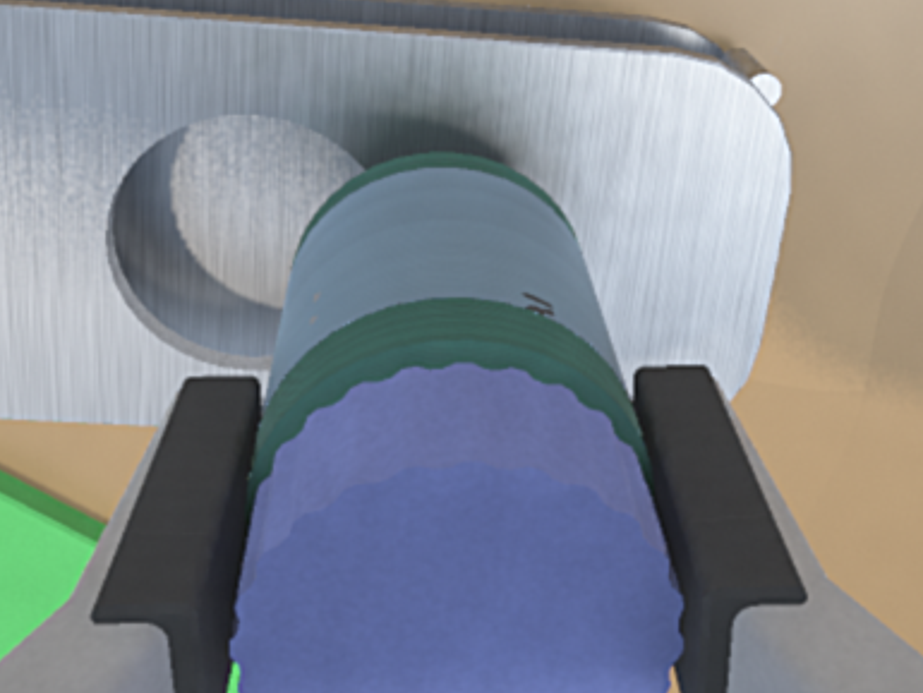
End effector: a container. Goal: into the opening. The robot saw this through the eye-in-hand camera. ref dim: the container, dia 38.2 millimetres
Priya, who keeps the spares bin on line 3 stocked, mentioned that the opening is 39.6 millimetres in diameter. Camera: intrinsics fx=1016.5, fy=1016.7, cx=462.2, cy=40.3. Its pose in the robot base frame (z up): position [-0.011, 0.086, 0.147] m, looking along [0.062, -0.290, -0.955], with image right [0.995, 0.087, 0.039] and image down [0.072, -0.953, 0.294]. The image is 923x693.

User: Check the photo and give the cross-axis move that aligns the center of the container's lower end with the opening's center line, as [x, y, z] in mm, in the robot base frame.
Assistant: [-25.9, -1.9, 0.0]
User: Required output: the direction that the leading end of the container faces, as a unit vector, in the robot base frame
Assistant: [-0.02, 0.01, -1.00]
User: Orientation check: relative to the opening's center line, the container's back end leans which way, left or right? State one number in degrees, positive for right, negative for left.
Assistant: 1
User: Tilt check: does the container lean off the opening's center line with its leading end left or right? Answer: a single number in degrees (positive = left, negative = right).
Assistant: 1
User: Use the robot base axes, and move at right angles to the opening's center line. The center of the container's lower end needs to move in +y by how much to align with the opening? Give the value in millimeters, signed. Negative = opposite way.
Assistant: -2
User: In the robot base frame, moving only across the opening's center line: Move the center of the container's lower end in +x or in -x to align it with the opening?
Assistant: -x
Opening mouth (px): [250, 247]
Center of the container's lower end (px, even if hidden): [438, 278]
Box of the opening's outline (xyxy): [106, 115, 392, 370]
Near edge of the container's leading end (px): [459, 161]
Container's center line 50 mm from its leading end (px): [456, 590]
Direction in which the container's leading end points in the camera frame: [-0.05, -0.31, 0.95]
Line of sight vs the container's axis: 31°
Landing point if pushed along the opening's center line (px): [437, 246]
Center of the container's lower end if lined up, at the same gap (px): [239, 280]
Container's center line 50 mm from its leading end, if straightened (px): [447, 584]
